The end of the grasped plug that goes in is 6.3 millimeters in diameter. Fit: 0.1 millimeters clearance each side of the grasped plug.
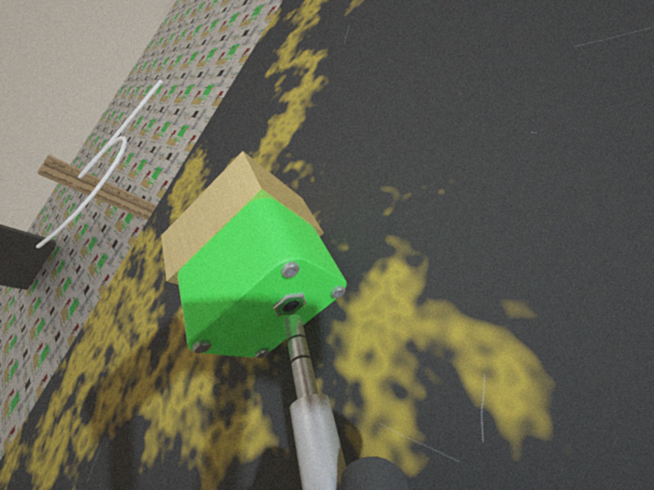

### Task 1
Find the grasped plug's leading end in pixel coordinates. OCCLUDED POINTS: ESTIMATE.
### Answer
(292, 317)

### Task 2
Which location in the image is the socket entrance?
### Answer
(290, 306)

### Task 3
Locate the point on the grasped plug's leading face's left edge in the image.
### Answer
(286, 319)

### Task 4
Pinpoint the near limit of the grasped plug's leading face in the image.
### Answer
(290, 314)

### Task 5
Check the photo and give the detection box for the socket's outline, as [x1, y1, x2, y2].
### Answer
[282, 300, 299, 311]

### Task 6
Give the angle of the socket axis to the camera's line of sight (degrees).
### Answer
60

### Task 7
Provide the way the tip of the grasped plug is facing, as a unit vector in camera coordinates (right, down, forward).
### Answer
[-0.25, -0.64, 0.73]

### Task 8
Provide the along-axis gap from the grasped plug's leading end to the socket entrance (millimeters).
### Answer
4

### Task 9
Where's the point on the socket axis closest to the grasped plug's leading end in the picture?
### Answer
(294, 314)

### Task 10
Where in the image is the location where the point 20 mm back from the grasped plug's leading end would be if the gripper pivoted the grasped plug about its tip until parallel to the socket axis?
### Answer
(313, 369)

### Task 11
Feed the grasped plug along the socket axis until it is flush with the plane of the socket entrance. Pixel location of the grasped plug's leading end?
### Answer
(288, 309)

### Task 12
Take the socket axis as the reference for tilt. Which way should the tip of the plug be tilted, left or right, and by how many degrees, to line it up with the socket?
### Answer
Left, 9 degrees

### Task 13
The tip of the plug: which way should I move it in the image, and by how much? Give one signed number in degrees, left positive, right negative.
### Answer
9°

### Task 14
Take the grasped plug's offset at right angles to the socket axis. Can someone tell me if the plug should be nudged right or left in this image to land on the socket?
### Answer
It should be nudged right.

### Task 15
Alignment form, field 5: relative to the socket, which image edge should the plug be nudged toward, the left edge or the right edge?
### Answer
Right edge

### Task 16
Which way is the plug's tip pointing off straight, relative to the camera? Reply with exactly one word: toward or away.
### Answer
away

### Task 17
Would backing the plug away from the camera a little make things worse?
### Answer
Yes

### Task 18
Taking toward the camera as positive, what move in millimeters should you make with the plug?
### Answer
1 mm

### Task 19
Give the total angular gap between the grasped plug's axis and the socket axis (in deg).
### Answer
12
